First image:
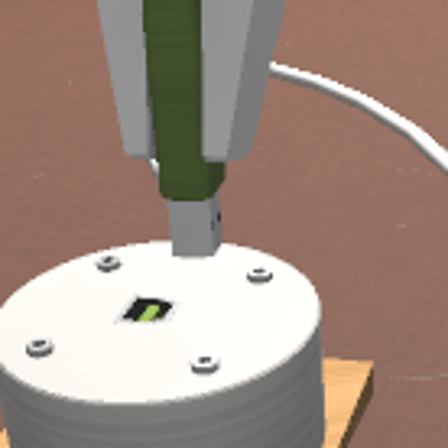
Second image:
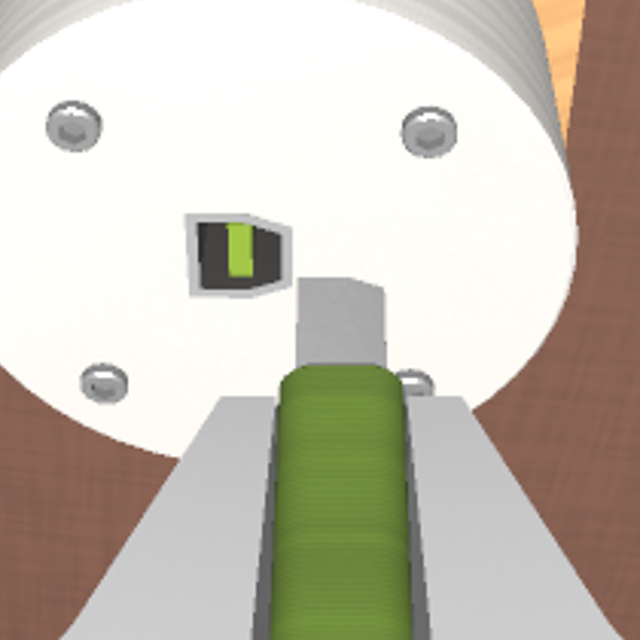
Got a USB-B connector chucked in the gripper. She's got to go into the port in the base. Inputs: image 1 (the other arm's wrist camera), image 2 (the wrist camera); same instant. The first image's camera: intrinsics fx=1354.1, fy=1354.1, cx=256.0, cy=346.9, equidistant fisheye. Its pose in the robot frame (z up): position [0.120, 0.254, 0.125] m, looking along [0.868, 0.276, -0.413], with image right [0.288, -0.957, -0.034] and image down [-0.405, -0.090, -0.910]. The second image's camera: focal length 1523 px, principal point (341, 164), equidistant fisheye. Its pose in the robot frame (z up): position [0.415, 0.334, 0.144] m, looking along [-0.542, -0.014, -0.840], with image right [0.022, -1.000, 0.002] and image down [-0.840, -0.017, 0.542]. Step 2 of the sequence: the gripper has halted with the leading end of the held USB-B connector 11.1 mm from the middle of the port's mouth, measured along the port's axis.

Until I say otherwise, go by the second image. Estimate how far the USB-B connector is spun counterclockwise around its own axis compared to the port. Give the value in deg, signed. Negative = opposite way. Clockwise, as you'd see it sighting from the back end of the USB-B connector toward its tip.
+1
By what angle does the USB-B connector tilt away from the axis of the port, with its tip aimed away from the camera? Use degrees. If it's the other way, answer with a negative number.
0
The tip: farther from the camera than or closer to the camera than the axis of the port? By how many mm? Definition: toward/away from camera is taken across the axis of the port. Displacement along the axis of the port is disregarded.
closer, 4.6 mm
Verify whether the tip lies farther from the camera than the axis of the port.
no
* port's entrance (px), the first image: (148, 310)
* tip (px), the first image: (199, 248)
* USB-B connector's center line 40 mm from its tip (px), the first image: (179, 35)
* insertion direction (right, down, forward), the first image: [0.06, 0.86, 0.51]
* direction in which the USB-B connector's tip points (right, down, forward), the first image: [0.06, 0.86, 0.50]
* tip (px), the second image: (341, 309)
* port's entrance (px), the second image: (239, 256)
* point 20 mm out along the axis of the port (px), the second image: (228, 418)
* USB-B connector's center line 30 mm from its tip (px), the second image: (341, 597)
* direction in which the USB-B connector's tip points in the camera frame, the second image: [0.00, -0.63, 0.78]
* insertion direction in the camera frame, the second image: [0.00, -0.63, 0.78]
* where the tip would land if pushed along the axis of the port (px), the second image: (341, 223)
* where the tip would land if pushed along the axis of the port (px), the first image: (204, 303)
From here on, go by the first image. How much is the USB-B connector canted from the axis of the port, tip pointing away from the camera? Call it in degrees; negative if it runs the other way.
0
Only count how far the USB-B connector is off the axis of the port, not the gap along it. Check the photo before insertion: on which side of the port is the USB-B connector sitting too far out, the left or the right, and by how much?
The right, 10.3 mm
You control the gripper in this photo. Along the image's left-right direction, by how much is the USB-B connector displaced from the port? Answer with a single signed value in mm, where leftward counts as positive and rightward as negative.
-10.3 mm
